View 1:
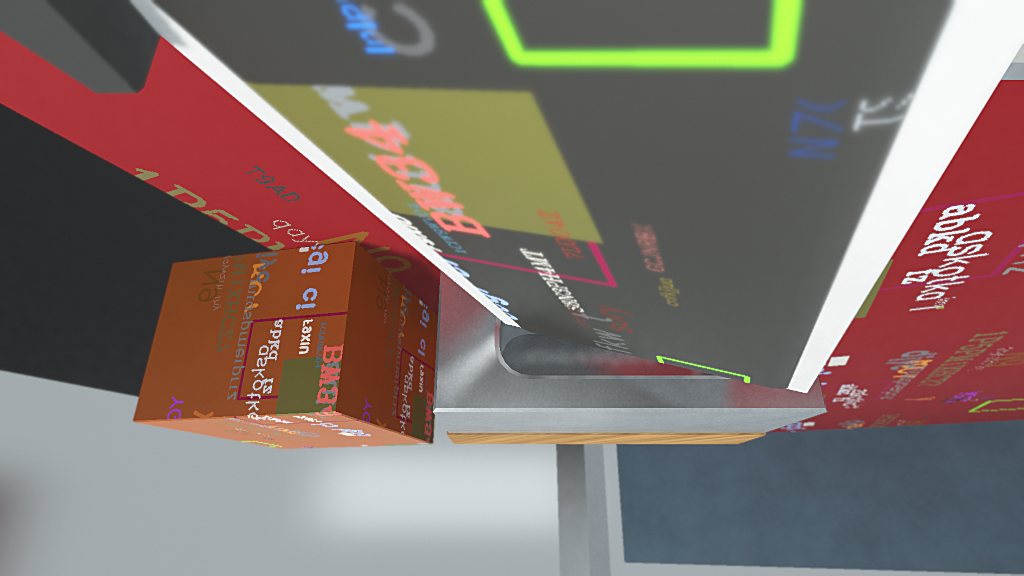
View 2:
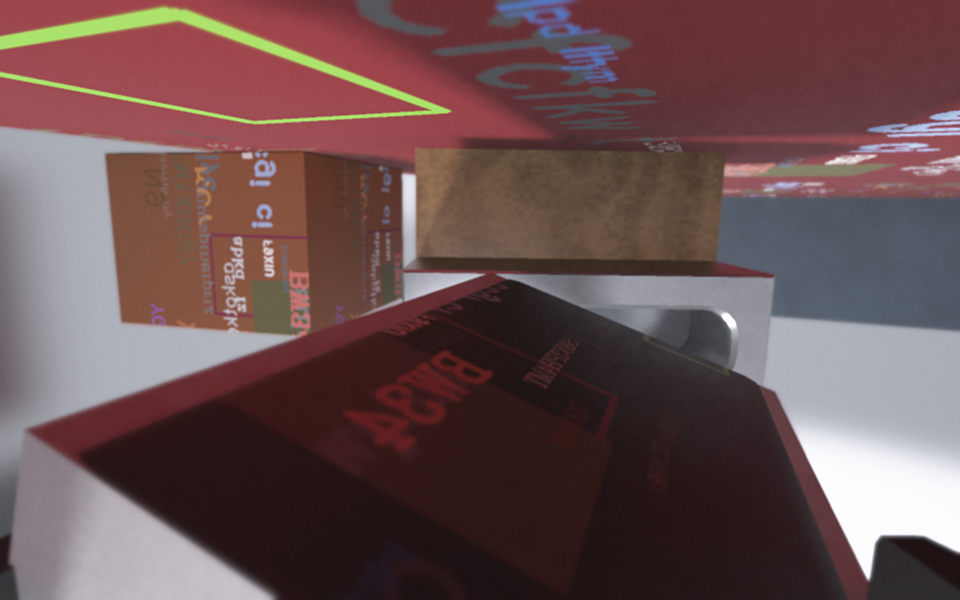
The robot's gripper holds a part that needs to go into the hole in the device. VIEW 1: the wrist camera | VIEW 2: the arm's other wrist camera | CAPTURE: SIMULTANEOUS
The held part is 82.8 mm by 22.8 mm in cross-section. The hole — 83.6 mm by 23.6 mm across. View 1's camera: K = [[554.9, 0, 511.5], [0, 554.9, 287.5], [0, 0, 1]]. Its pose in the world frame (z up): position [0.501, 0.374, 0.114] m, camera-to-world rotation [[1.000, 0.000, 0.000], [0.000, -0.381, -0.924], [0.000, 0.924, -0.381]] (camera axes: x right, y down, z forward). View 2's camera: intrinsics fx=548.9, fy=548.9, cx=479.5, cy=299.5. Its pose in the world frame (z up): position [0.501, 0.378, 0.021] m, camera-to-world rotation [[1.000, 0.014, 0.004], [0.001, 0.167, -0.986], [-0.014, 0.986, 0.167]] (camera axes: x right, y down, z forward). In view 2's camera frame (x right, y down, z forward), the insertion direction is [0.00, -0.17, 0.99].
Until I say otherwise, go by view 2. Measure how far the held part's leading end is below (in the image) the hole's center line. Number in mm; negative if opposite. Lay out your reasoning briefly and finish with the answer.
Leading end at (610, 361), hole at (598, 346)
Gap along the axis ≈ 15.9 mm
Pushed straight in, it lands at (598, 347)
Its miss has a component of 0.7 px down in the image
Scale that way ≈ 3.14 px/mm
Offset = 0.7 / 3.14 = 0.2 mm
Answer: +0.2
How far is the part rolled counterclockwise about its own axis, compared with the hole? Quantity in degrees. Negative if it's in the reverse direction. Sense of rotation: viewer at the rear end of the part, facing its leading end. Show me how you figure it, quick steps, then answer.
Across its leading end, its midline runs from (481, 304) to (758, 426)
Matched to the hole, that would run from (474, 347) to (773, 379)
So it's rolled about 19° clockwise
Answer: -19
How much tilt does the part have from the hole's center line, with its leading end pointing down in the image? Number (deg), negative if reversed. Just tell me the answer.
0
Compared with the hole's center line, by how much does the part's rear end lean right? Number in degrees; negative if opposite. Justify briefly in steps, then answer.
Leading end at (610, 361)
50 mm back along its center line: (579, 427)
If it were straight, that would be at (672, 434)
The difference has a component of 89.1 px left
At about 5.16 px/mm, that's 89.1 / 5.16 = 17.3 mm
Its rear end leans asin(17.3 / 50) = 20° that way, so its leading end points right
Answer: -20
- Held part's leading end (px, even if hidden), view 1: (649, 319)
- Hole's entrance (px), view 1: (637, 335)
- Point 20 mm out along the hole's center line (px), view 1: (653, 313)
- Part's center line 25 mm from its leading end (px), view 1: (636, 286)
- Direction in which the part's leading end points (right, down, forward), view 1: [0.35, 0.35, 0.87]
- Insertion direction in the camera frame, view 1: [0.00, 0.38, 0.92]
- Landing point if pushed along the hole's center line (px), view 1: (637, 336)
